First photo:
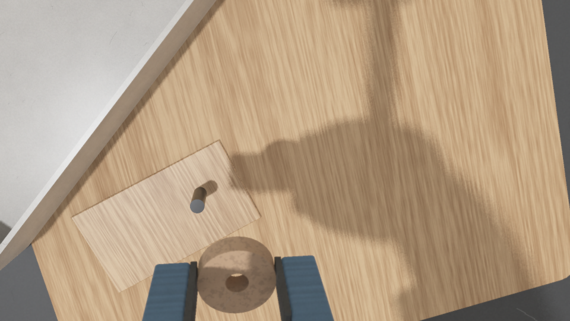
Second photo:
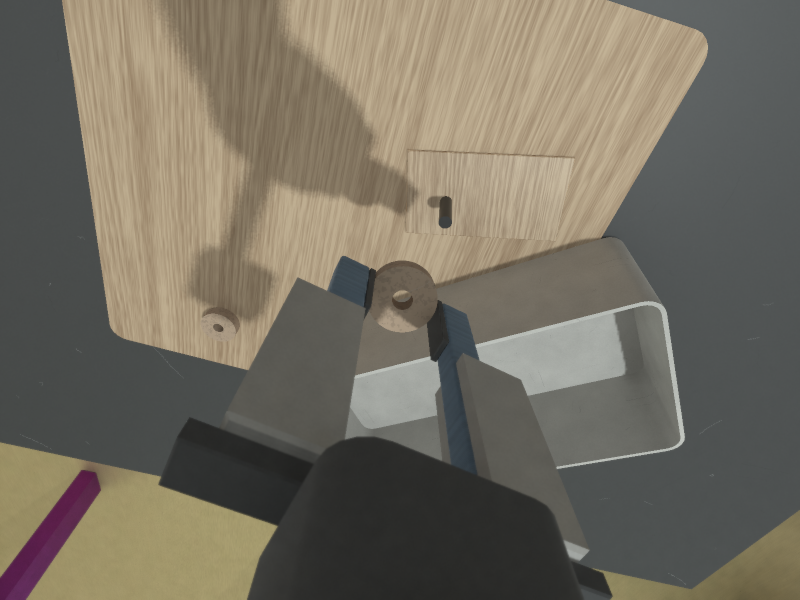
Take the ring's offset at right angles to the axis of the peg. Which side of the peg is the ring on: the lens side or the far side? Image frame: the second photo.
the lens side

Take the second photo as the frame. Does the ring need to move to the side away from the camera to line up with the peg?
Yes

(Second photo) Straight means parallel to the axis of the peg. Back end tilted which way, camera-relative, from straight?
Toward the camera.

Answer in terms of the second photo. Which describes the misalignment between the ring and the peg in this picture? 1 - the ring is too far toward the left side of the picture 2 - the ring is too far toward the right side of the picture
1

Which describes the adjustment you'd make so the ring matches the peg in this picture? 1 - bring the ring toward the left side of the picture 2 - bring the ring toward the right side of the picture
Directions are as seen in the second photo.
2

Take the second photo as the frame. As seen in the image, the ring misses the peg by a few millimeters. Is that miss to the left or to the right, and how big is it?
To the left, 17.7 mm

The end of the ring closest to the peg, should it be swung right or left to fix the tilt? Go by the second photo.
It should be swung right.

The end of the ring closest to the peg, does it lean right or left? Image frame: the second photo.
It leans left.

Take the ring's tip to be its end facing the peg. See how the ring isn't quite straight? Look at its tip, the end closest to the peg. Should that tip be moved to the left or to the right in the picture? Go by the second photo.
Right
